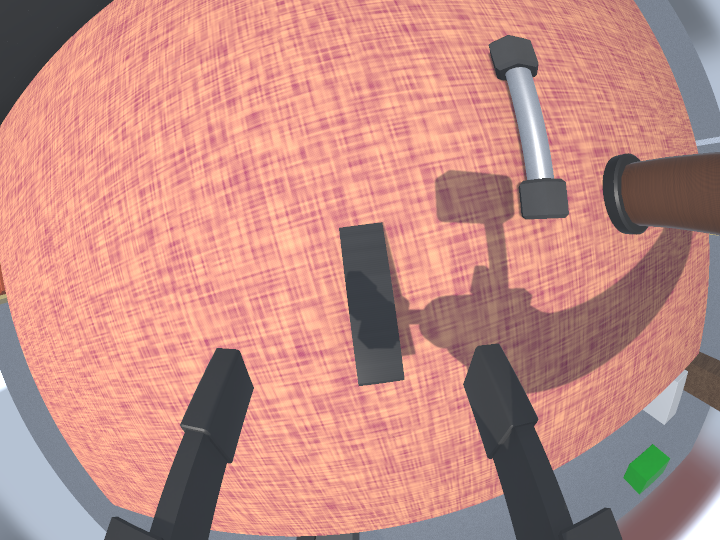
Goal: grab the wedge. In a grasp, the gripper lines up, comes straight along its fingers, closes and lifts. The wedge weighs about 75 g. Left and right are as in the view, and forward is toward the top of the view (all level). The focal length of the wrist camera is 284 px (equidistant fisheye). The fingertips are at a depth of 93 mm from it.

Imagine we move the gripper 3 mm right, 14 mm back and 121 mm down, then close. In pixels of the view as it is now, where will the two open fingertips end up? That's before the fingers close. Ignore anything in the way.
(309, 313) and (412, 311)

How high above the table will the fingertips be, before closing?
10 mm

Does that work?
Yes.

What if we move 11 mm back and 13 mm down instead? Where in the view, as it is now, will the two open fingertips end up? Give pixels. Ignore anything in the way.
(262, 379) and (455, 376)

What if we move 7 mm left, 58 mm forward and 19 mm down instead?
(240, 209) and (444, 204)
